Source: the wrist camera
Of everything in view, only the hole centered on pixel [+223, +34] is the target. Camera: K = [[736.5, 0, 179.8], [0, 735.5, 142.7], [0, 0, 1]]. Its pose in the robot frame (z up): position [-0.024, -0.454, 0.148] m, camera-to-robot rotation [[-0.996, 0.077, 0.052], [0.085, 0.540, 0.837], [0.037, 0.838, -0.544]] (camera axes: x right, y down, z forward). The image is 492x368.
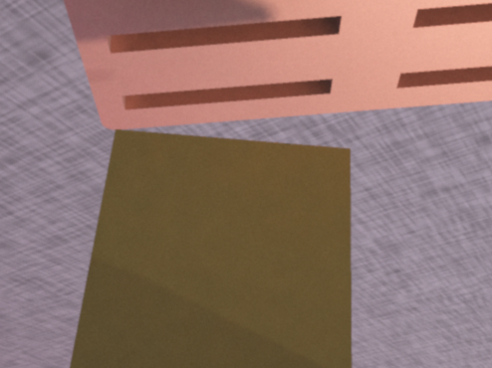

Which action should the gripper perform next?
Tilt the gripped piece's back end 9° right, pivoting on its tip. Roll it 3° counterclockwise, as seen from its back end. Shift the gripped piece 6.7 mm to the near side. Then guide it straight in.

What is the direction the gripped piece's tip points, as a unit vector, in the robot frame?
[-0.15, -0.01, -0.99]

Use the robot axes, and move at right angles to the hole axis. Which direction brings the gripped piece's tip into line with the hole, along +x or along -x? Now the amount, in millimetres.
-x, 0.2 mm

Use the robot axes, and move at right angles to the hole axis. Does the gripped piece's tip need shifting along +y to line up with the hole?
No

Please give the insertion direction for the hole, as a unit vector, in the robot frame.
[0.00, 0.00, -1.00]

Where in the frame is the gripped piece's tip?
(231, 143)

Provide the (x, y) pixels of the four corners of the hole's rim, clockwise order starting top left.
(106, 35), (341, 15), (339, 34), (110, 53)

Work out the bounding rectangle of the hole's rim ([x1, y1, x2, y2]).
[106, 15, 341, 53]

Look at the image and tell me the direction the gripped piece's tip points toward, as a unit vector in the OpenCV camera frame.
[0.11, -0.85, 0.52]

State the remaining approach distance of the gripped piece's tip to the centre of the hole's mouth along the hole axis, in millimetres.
19.1 mm

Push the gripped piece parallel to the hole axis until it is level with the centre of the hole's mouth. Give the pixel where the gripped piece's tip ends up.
(223, 58)

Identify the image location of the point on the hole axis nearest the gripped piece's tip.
(231, 121)
